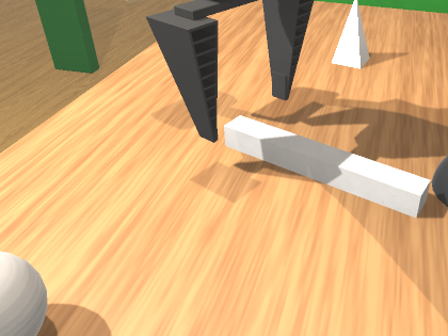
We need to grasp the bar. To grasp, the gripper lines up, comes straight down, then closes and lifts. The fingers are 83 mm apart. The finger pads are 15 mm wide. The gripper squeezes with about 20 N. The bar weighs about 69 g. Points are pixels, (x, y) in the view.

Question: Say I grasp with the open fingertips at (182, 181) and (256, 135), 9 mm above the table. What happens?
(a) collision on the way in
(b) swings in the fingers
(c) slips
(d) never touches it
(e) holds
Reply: a
